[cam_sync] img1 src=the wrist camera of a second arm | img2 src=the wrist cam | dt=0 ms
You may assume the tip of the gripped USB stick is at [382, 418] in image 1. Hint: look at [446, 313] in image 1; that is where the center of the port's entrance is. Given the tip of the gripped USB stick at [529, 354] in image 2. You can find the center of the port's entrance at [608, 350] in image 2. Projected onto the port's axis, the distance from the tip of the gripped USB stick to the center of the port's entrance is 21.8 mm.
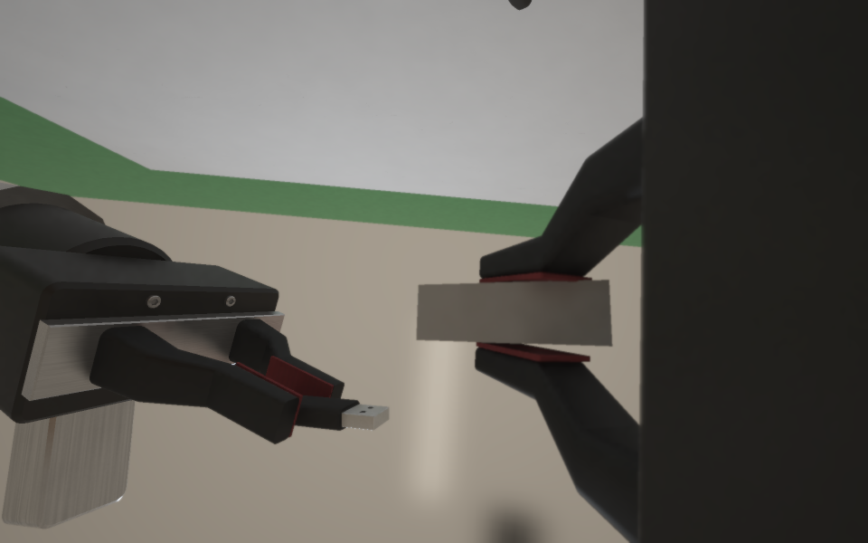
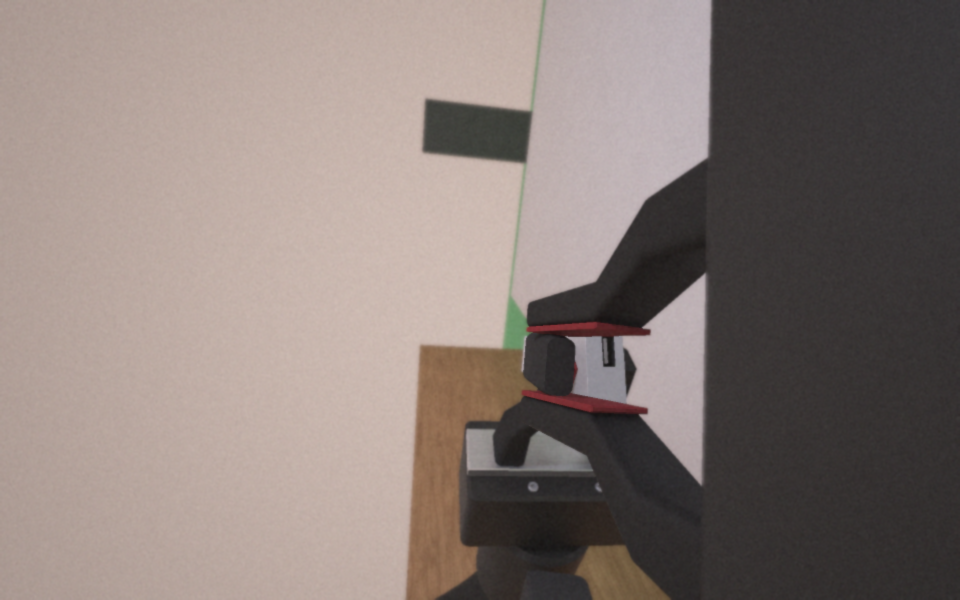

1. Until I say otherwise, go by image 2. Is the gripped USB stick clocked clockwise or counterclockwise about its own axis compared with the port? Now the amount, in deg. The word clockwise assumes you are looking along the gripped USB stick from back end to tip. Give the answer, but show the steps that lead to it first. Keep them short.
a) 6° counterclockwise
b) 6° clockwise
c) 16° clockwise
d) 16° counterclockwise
Across its tip, its midline runs from [527, 372] to [530, 336]
Matched to the port, that would run from [529, 372] to [529, 336]
So it's rolled about 6° clockwise
Answer: b
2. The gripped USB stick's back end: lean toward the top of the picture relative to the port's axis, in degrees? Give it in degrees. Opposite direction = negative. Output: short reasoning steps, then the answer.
Tip at [529, 354]
30 mm back along its center line: [548, 362]
If it were straight, that would be at [548, 354]
The difference has a component of 7.9 px toward the bottom of the picture
At about 3.75 px/mm, that's 7.9 / 3.75 = 2.1 mm
Its back end leans asin(2.1 / 30) = 4° that way, so its tip points toward the top of the picture
Answer: -4
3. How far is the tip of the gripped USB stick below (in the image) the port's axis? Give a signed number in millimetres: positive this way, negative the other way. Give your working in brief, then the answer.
Tip at [529, 354], port at [608, 350]
Gap along the axis ≈ 21.8 mm
Pushed straight in, it lands at [519, 354]
Its miss has a component of 3.5 px toward the bottom of the picture
Scale that way ≈ 2.59 px/mm
Offset = 3.5 / 2.59 = 1.4 mm
Answer: 1.4
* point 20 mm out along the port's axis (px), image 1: [392, 313]
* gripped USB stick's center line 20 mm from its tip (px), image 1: [330, 412]
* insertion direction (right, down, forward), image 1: [0.93, -0.04, -0.37]
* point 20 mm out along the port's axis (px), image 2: [628, 350]
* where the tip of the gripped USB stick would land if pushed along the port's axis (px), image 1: [443, 425]
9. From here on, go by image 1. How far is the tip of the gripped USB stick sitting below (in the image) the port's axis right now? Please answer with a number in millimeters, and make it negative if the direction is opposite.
34.9
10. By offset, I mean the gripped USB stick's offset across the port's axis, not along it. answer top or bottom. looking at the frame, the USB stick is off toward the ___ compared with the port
bottom
